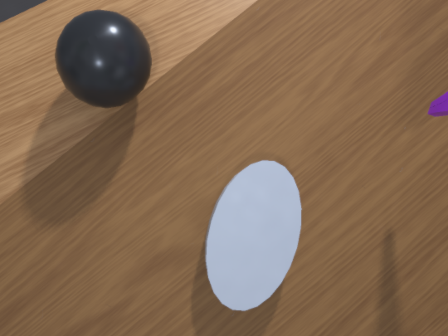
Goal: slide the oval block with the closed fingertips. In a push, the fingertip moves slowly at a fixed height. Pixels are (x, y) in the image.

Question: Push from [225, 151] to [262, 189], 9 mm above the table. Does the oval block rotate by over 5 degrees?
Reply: Yes
